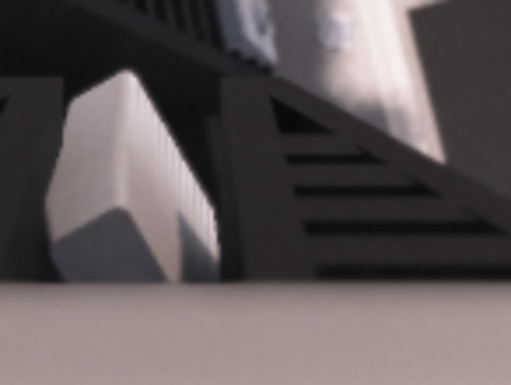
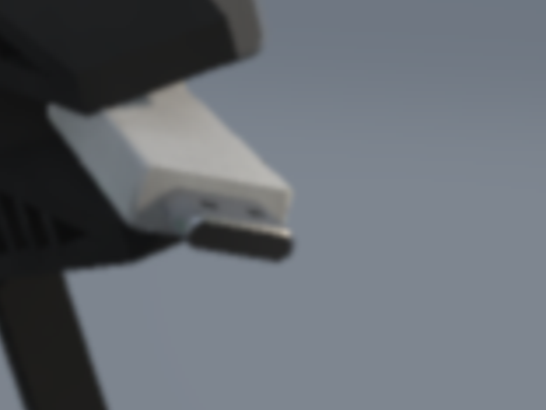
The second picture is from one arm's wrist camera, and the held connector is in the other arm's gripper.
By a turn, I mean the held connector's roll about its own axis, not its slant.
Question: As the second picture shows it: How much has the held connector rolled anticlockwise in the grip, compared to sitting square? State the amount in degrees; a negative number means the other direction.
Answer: -30
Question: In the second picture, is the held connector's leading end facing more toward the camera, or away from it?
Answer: Toward
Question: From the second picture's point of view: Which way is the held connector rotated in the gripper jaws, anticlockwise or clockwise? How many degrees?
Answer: 30° clockwise
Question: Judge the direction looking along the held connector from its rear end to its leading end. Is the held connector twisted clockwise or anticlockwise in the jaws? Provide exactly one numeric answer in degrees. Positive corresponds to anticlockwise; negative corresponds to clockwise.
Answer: 30
